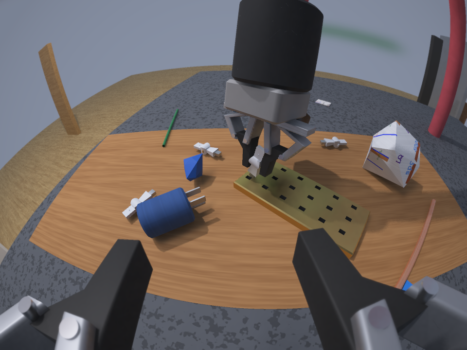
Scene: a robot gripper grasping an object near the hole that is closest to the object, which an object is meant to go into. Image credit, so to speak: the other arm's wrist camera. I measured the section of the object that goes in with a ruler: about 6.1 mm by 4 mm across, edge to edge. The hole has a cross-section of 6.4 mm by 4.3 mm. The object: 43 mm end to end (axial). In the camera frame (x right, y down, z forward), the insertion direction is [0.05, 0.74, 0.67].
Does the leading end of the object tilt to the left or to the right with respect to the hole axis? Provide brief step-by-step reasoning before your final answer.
Leading end at (252, 175)
30 mm back along its center line: (258, 157)
If it were straight, that would be at (252, 153)
The difference has a component of 6.1 px to the right
At about 1.03 px/mm, that's 6.1 / 1.03 = 5.9 mm
Its back end leans asin(5.9 / 30) = 11° that way, so its leading end points to the left
=> left
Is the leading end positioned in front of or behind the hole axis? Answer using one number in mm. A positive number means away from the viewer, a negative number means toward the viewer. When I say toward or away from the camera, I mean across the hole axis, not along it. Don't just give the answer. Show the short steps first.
Leading end at (252, 175), hole at (248, 177)
Gap along the axis ≈ 1.0 mm
Pushed straight in, it lands at (252, 176)
Its miss has a component of 1.1 px away from the viewer
Scale that way ≈ 0.63 px/mm
Offset = 1.1 / 0.63 = 1.7 mm
=> 1.7
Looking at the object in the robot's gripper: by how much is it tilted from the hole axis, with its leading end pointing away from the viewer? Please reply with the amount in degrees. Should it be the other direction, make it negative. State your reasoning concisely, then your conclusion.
Leading end at (252, 175)
30 mm back along its center line: (258, 157)
If it were straight, that would be at (252, 153)
The difference has a component of 3.7 px toward the viewer
At about 0.62 px/mm, that's 3.7 / 0.62 = 6.0 mm
Its back end leans asin(6.0 / 30) = 12° that way, so its leading end points away from the viewer
=> 12
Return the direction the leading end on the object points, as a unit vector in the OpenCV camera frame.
[-0.13, 0.58, 0.81]
